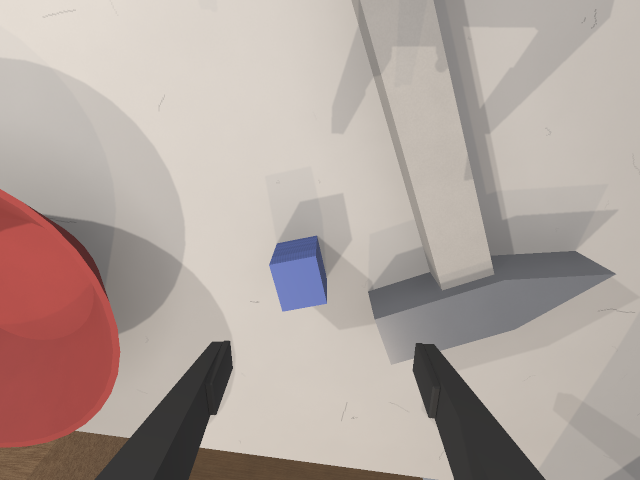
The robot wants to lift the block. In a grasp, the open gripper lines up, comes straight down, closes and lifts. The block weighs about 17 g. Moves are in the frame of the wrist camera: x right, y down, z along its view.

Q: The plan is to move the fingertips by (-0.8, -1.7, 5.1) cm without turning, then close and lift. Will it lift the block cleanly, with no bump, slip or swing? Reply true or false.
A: false

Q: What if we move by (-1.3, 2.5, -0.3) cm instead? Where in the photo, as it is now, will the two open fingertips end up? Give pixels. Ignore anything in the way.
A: (190, 431) and (377, 433)

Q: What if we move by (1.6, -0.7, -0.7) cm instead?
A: (276, 340) and (469, 342)
